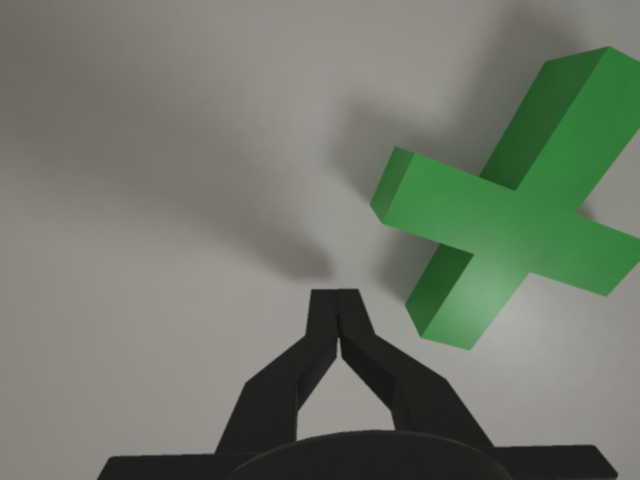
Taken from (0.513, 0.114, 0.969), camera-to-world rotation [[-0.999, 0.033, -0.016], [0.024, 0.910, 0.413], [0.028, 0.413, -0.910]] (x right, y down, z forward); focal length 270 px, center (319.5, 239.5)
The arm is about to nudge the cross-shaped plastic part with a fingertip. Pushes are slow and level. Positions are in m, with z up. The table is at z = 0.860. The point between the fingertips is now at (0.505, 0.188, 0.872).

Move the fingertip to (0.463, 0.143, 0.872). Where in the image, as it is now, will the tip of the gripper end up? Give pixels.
(448, 197)

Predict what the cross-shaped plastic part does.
It slides, and turns clockwise by about 20° (seen from above).

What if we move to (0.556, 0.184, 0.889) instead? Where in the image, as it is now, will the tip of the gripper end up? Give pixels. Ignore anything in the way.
(202, 324)
